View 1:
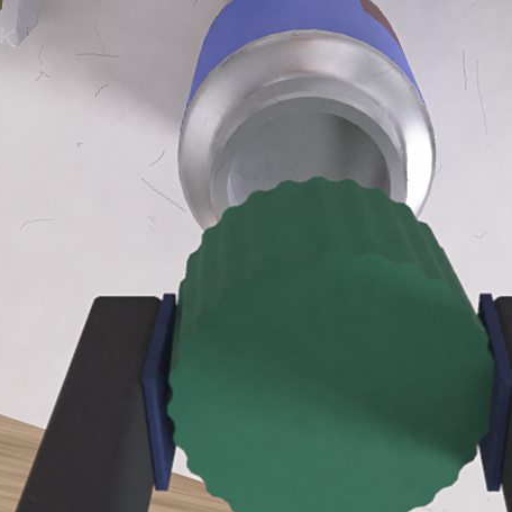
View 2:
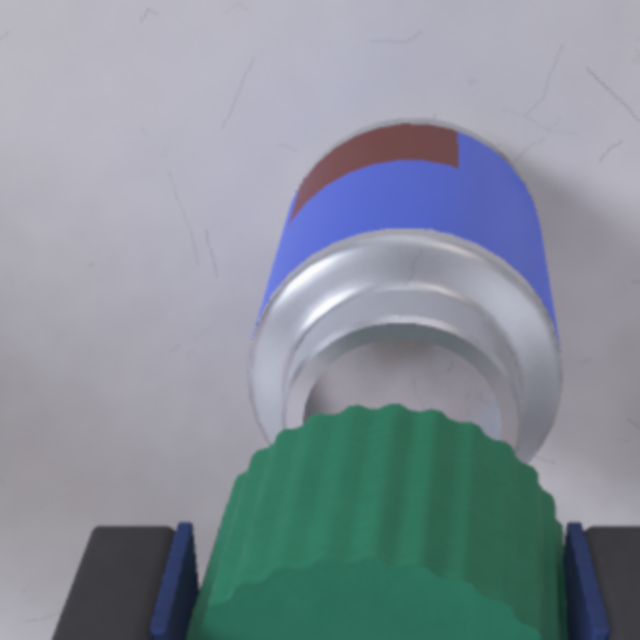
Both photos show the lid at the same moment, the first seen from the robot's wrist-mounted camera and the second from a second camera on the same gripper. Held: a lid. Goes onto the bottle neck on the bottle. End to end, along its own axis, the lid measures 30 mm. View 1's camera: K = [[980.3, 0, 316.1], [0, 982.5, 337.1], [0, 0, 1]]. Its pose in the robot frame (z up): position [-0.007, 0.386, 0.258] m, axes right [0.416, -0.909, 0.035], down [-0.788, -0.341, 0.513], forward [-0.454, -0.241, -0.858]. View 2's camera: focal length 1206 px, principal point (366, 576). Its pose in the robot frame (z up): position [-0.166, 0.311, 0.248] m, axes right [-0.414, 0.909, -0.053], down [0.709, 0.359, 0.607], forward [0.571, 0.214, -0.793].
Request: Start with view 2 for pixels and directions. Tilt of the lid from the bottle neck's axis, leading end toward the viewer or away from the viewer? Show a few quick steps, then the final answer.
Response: Leading end at (391, 547)
10 mm back along its center line: (385, 596)
If it were straight, that would be at (389, 593)
The difference has a component of 3.7 px away from the viewer
At about 6.06 px/mm, that's 3.7 / 6.06 = 0.6 mm
Its back end leans asin(0.6 / 10) = 3° that way, so its leading end points toward the viewer
Answer: Toward
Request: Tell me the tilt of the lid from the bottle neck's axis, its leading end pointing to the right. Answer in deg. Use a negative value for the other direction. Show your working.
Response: Leading end at (391, 547)
10 mm back along its center line: (385, 596)
If it were straight, that would be at (389, 593)
The difference has a component of 3.3 px to the left
At about 7.75 px/mm, that's 3.3 / 7.75 = 0.4 mm
Its back end leans asin(0.4 / 10) = 2° that way, so its leading end points to the right
Answer: +2
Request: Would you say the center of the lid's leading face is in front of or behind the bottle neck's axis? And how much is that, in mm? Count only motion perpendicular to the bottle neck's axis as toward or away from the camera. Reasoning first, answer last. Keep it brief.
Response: View 2: leading end at (391, 547), bottle neck at (401, 429)
View 1: leading end at (317, 310), bottle neck at (309, 191)
Let g be the gap along the axis, d the offset away from view 2's camera, and s the offset to the right in view 2
s ≈ -0.3 mm
In view 2 it looks 16.0 mm out along the axis: 0.51 g + 0.86 d = 16.0
In view 1 it looks 19.6 mm out along the axis: 0.38 g - 0.92 d - 0.09 s = 19.6
Solving: g = 39.6 mm, d = -4.9 mm
Answer: In front, 4.9 mm
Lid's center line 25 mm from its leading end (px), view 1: (331, 385)
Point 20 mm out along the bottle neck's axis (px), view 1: (312, 233)
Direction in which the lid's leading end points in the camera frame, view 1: [-0.08, -0.46, 0.88]
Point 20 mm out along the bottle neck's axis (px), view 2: (397, 496)
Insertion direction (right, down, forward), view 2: [0.05, -0.61, 0.79]
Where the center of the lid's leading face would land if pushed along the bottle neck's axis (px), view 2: (400, 403)
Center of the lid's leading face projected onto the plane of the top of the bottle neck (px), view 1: (310, 213)
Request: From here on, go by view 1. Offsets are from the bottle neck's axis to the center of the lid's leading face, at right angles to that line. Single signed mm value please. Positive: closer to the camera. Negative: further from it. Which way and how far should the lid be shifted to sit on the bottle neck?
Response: 4.8
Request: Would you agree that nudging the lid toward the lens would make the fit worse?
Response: No
